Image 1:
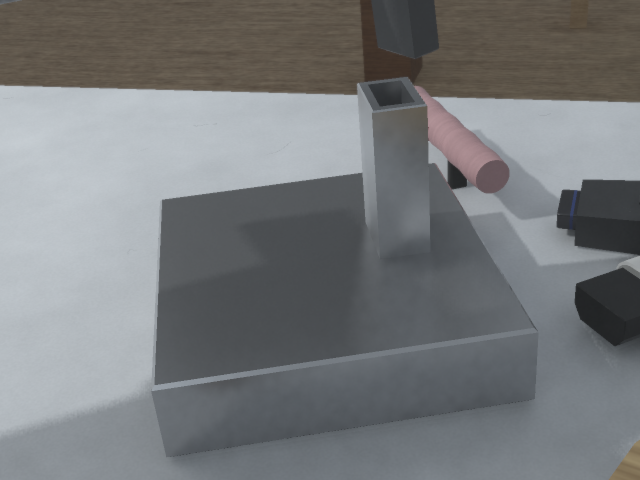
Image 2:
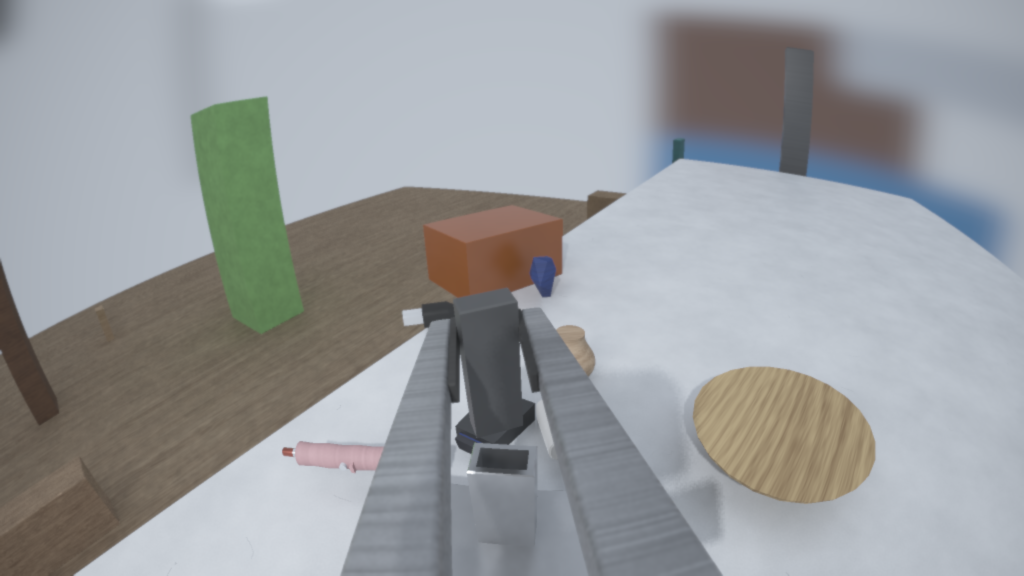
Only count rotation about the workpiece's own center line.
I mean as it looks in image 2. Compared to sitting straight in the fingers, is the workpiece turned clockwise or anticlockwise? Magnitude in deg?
13° anticlockwise
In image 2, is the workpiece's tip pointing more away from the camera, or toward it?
Away
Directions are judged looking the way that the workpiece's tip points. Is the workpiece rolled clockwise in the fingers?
No
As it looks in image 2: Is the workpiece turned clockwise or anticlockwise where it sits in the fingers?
Anticlockwise
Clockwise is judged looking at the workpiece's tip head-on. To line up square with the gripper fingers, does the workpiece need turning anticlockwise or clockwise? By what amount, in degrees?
13° anticlockwise
